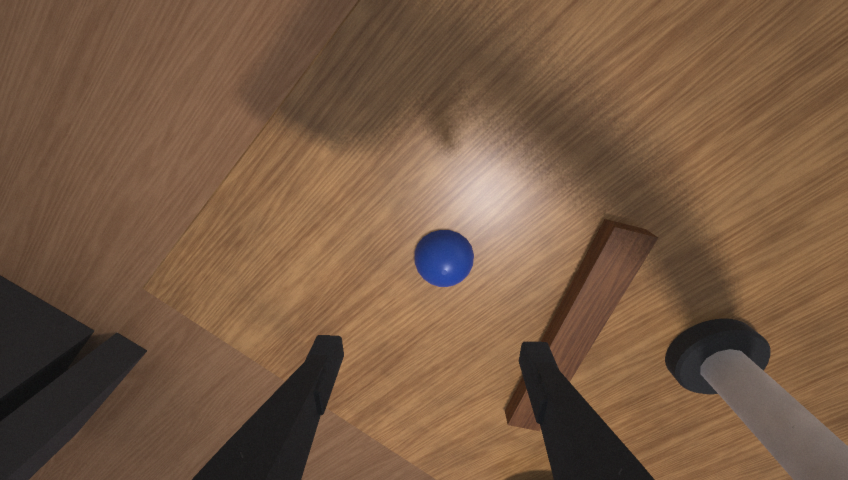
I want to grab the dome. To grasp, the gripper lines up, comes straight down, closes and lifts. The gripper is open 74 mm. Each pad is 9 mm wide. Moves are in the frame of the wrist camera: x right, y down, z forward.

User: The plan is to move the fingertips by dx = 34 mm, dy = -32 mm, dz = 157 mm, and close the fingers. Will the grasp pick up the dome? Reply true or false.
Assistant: false

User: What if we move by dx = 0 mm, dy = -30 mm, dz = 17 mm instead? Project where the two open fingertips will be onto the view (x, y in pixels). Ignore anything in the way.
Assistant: [352, 270] and [509, 274]

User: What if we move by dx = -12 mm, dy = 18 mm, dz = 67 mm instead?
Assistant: [350, 339] and [468, 343]
